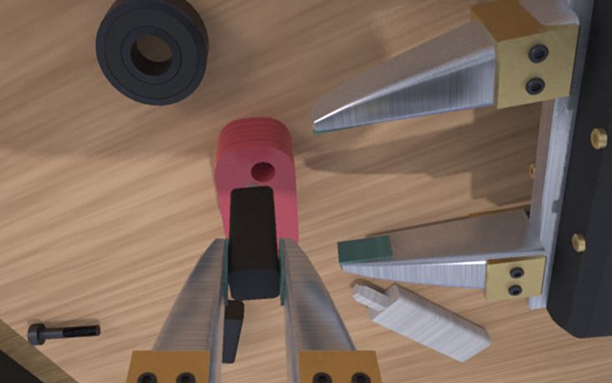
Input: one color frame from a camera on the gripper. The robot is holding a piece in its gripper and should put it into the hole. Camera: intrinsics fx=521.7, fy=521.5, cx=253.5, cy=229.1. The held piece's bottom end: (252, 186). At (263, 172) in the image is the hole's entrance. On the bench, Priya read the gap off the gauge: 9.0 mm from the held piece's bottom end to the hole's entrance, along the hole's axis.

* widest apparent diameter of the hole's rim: 25 px
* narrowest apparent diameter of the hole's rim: 20 px
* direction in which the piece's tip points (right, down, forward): [-0.01, -0.67, 0.74]
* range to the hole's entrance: 18.9 cm
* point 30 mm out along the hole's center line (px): (264, 226)
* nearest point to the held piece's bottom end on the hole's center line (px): (263, 187)
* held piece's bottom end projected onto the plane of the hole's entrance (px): (252, 171)
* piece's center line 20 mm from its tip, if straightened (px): (252, 224)
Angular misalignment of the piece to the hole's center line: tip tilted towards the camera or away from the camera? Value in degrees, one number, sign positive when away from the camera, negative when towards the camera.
-1
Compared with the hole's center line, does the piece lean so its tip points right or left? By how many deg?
1° left
